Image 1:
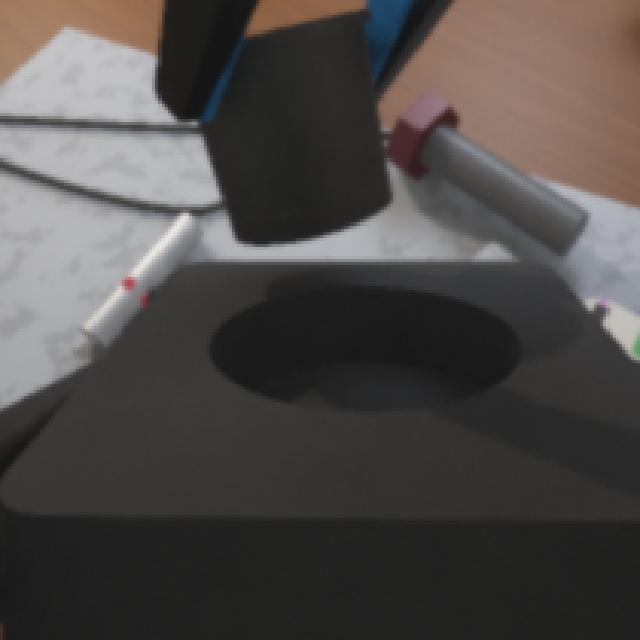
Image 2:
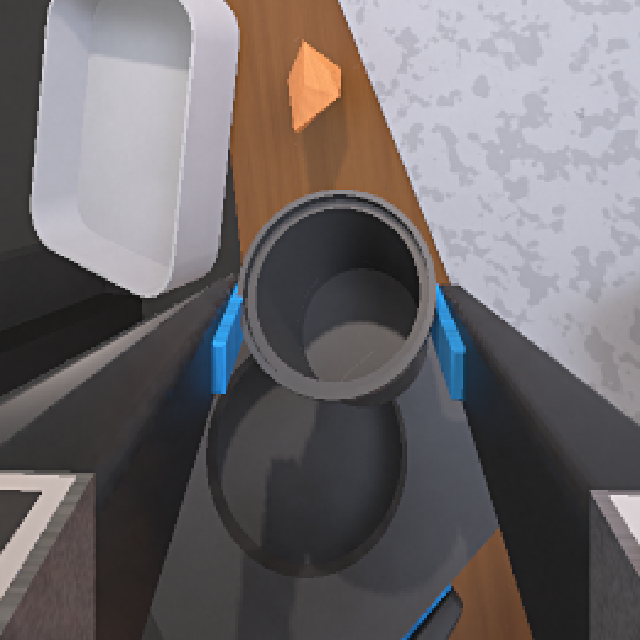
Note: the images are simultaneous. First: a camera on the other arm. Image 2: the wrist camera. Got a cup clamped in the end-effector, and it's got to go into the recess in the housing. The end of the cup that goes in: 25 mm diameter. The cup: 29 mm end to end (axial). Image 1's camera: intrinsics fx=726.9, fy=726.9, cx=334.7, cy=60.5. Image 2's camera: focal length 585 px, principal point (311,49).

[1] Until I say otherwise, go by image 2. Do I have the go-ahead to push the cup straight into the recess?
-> No. Swing the cup's rear end 10.6 deg right and 7.5 deg down in the image, pivoting on its leading end. Move the cup 11 mm left and 18 mm down in the image. Then guide it straight in.
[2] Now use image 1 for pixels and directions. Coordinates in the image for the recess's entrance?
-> (364,336)
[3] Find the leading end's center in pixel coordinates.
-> (313,214)
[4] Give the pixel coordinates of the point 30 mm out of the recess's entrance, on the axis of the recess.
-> (361,96)
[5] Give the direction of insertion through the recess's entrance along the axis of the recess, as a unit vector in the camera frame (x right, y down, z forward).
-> [0.01, 1.00, 0.01]
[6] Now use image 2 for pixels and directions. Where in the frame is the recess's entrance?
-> (306,444)
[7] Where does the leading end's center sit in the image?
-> (362,331)
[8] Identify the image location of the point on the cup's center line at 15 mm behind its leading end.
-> (348,308)
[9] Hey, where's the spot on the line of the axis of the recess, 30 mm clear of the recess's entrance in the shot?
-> (297,454)
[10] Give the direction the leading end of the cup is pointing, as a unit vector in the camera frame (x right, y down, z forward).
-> [0.22, 0.62, 0.75]
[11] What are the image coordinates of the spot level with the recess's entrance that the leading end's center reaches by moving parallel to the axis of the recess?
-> (360,337)
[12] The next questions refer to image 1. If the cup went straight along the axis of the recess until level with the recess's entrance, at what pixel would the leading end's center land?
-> (314,284)
